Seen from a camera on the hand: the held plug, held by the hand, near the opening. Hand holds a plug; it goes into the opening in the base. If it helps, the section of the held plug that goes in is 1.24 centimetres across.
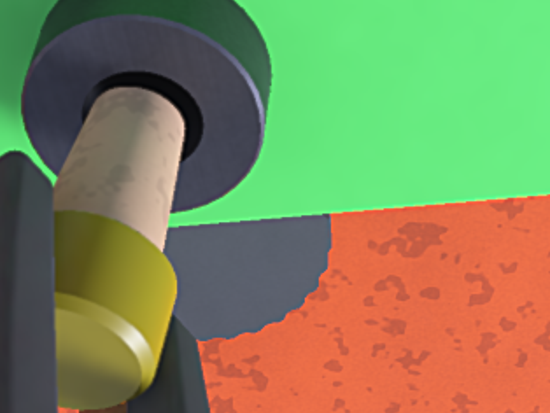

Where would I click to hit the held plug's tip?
(138, 122)
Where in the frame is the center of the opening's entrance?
(142, 121)
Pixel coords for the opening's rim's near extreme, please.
(154, 72)
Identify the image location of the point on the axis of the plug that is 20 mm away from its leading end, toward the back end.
(91, 264)
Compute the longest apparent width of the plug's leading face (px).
95
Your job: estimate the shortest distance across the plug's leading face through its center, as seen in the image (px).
64
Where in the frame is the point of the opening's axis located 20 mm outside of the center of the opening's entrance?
(115, 242)
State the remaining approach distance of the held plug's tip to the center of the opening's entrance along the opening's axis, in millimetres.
1.0 mm
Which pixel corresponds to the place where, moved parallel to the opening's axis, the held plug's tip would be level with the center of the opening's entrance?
(139, 116)
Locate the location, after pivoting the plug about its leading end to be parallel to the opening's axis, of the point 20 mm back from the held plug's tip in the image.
(109, 244)
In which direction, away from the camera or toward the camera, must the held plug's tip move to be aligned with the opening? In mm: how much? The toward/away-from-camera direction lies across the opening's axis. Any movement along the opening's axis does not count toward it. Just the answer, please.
0.6 mm away
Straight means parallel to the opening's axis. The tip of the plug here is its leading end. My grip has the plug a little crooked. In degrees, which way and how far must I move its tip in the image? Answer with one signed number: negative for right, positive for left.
4°
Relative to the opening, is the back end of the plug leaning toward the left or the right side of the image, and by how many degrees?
Toward the left side, 4 degrees
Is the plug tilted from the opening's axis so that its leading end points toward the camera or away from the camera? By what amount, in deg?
10° toward
